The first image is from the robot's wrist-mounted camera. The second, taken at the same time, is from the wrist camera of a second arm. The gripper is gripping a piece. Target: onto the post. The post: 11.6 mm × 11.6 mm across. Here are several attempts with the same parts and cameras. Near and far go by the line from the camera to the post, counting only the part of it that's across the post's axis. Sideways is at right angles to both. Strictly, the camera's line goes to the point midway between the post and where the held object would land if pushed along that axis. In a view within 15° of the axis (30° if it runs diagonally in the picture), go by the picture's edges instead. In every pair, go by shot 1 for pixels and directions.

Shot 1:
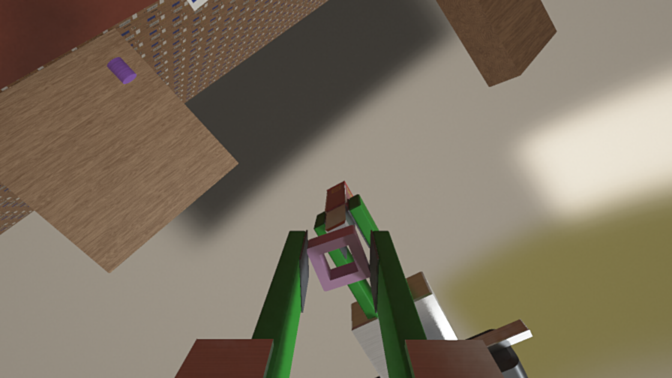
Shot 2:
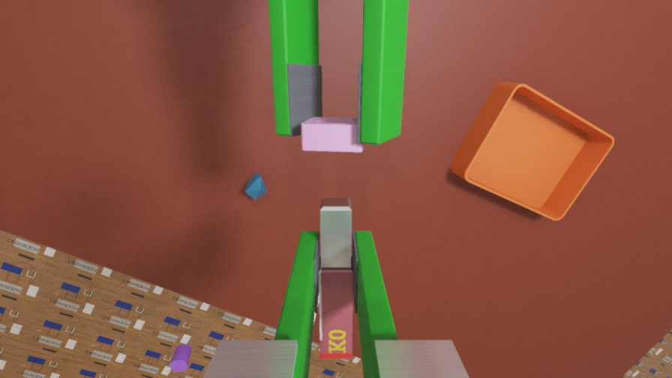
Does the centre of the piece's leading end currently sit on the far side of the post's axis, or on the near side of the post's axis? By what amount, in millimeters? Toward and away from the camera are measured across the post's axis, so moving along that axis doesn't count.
near side, 2 mm

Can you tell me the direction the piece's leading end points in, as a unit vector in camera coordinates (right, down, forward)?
[0.01, -0.28, 0.96]

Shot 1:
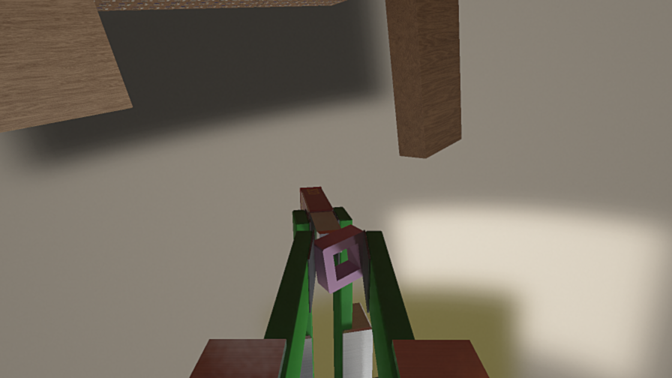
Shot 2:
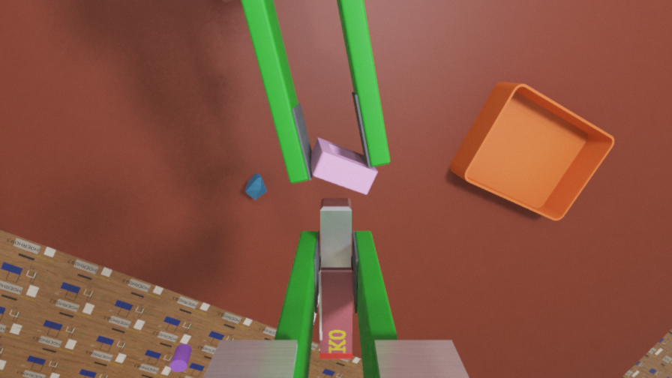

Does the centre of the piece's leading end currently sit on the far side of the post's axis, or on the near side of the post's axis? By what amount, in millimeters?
0 mm

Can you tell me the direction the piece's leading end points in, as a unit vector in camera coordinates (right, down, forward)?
[-0.56, -0.24, 0.79]

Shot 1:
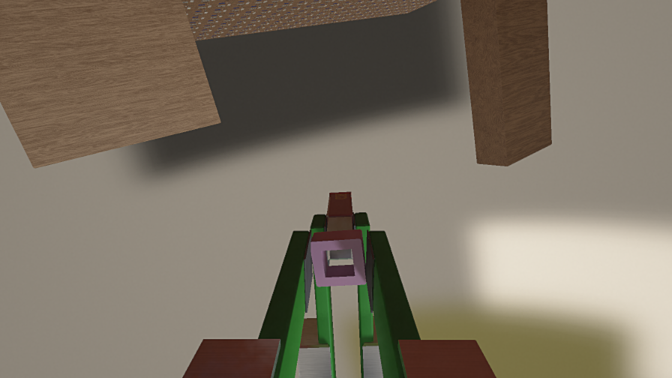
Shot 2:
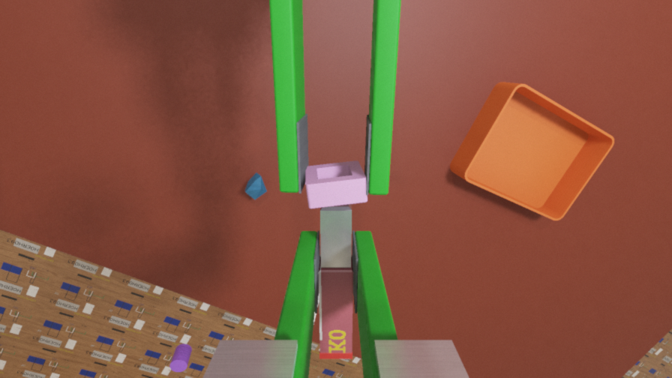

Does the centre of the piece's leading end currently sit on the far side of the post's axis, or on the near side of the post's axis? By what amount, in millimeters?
0 mm

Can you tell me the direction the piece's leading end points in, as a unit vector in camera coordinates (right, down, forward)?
[0.11, -0.31, 0.94]

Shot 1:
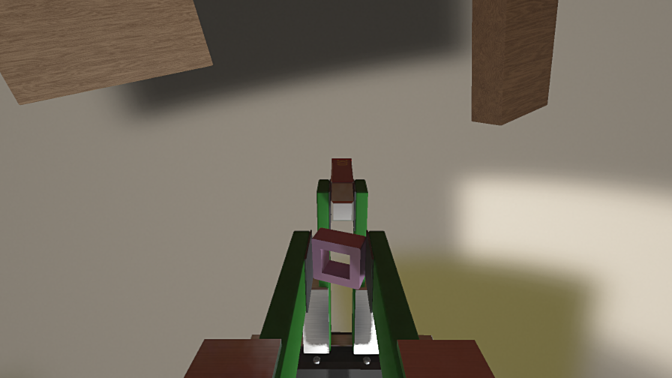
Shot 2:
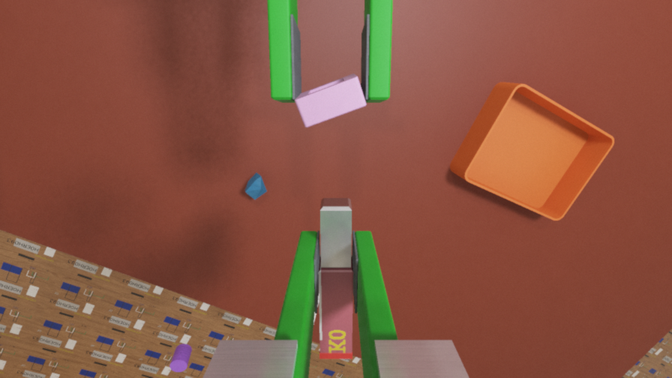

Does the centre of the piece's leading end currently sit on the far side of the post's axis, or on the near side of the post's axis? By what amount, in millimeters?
far side, 2 mm

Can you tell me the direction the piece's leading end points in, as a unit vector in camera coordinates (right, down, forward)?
[0.35, -0.42, 0.84]
